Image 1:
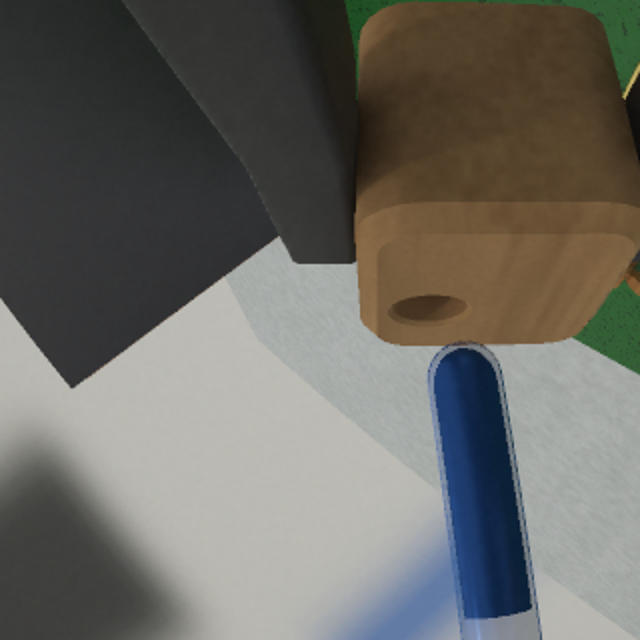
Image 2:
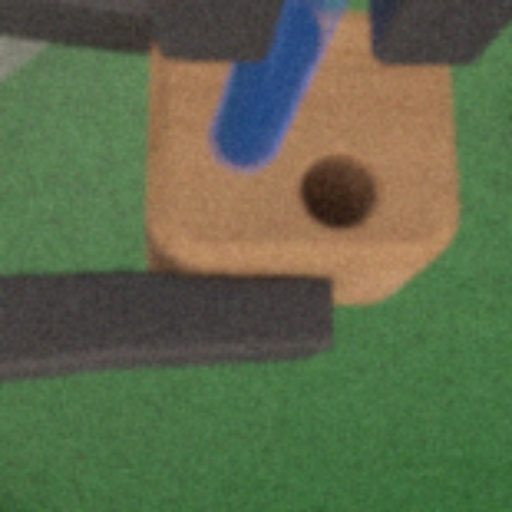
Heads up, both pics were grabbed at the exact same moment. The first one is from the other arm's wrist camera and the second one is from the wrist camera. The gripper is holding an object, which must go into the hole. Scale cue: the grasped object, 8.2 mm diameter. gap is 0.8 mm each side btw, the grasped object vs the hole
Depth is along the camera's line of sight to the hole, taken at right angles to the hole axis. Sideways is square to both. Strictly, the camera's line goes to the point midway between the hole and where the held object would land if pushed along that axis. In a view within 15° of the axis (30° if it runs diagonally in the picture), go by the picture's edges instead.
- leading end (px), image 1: (459, 342)
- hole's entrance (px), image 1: (429, 311)
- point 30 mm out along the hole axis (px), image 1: (435, 541)
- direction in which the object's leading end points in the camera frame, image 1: [-0.11, -0.89, 0.45]
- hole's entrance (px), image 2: (339, 189)
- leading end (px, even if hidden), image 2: (238, 151)
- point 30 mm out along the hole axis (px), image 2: (387, 115)
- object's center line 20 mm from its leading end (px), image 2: (269, 76)
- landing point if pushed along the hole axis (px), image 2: (232, 171)
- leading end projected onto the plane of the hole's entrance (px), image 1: (455, 267)

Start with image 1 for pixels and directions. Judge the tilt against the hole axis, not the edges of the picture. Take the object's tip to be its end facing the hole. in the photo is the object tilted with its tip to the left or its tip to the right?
left

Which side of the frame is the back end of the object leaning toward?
Right

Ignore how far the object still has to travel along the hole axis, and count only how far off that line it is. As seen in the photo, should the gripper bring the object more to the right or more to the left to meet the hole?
It should bring it more to the left.

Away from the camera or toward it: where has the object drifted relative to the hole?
Toward it

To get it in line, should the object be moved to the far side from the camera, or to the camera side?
To the far side from the camera, 13.1 mm.

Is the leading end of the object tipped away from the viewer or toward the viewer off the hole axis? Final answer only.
toward

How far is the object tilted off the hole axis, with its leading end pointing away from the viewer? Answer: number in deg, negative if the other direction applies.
-5
